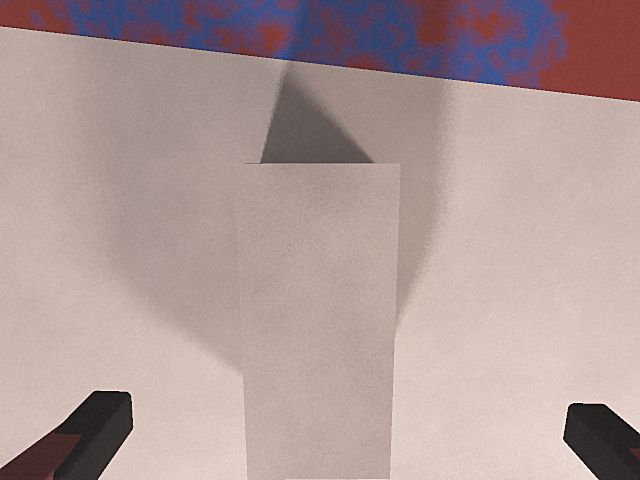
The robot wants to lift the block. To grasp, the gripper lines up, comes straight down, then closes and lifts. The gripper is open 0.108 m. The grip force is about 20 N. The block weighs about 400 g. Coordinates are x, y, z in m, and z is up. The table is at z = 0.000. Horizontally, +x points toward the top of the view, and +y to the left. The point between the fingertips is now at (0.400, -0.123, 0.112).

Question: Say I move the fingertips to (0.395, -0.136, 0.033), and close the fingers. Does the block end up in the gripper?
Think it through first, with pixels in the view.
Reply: Open fingertips: (243, 312) and (485, 319)
Their height above the table: 0.033 m
Way in: clear.
The fingers overlap it by 0.030 m from their tips.
Width at the pads: 0.056 m
Once gripped, the pads press on it head-on.
Weight: about 400 g
Center of mass: (318, 304), 0.005 m horizontally from the middle of where it's gripped
The pads can hold that.
Answer: Yes

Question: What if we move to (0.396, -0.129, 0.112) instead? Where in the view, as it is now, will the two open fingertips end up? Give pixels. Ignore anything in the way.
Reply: (157, 422) and (585, 433)

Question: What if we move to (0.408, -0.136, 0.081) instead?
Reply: (216, 329) and (549, 339)

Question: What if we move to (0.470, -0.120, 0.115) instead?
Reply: (84, 114) and (594, 131)

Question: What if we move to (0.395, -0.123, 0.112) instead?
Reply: (133, 428) and (560, 438)

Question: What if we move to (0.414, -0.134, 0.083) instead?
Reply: (205, 314) and (547, 324)

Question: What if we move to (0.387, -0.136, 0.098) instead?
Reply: (203, 421) and (573, 430)

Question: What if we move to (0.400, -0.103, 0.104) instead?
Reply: (73, 393) and (474, 403)
